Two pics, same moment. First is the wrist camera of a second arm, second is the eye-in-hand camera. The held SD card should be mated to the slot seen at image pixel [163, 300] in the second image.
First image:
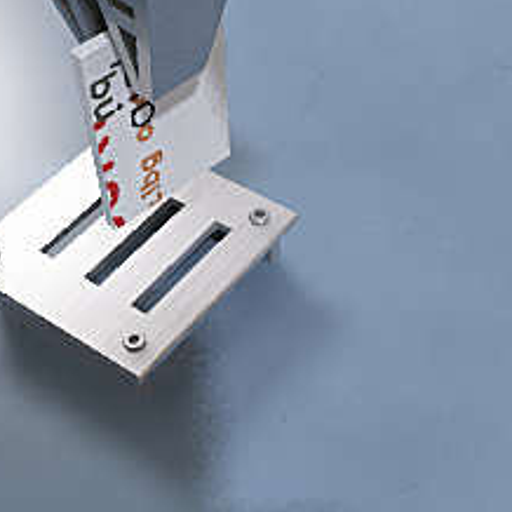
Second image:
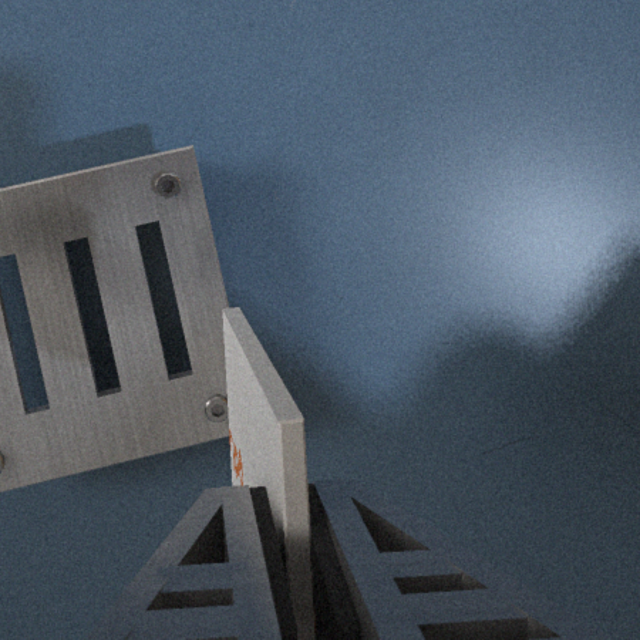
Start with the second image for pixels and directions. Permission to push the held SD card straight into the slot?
Not yet. Tilt the held SD card's rear end 3° left, pivoting on its leading end. Turn it 9° counterclockwise, as seen from its rear end. Move the held SD card 7.8 mm left and 5.7 mm closer to the camera. Then push it straight in.
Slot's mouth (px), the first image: [182, 265]
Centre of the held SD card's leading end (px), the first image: [170, 189]
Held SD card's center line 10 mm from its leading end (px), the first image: [164, 141]
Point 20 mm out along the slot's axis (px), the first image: [168, 189]
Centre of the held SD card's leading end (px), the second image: [236, 405]
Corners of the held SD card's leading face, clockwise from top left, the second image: [222, 308], [238, 306], [250, 503], [233, 504]
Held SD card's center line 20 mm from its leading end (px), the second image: [269, 493]
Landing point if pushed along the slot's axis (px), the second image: [215, 327]
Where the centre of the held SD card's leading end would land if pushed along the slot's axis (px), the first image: [191, 303]
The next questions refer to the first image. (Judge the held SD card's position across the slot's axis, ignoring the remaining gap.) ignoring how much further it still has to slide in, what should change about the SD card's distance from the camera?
make it farther
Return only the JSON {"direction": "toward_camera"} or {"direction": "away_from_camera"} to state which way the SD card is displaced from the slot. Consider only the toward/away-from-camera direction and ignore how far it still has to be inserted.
{"direction": "toward_camera"}
